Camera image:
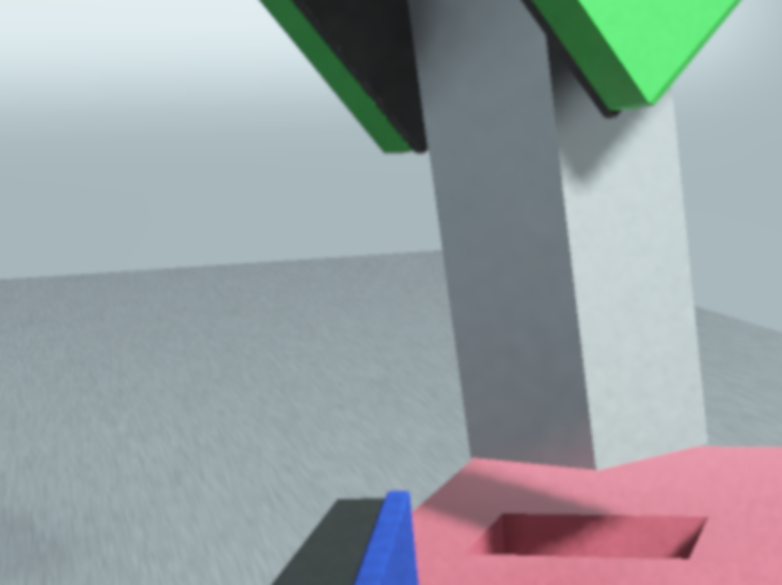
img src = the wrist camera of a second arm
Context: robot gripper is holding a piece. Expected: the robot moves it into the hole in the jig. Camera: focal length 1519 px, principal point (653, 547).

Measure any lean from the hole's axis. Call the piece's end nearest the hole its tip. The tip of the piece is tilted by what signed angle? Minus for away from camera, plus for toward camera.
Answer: +5°

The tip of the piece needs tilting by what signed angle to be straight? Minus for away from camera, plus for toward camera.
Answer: -5°

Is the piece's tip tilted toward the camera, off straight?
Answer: Yes.

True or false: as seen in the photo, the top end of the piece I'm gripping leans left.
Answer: True

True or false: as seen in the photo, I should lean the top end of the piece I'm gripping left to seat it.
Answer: False

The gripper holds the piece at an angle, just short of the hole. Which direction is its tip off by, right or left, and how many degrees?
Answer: Right, 4 degrees
